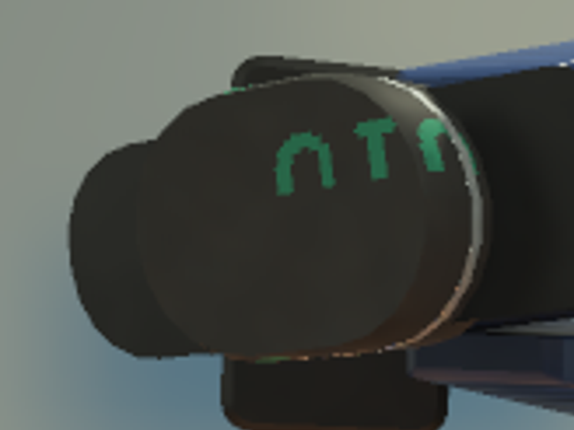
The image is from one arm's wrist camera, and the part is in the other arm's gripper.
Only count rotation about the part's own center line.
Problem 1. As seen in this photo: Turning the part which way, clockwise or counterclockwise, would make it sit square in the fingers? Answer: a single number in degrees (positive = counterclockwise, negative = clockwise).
-7.0
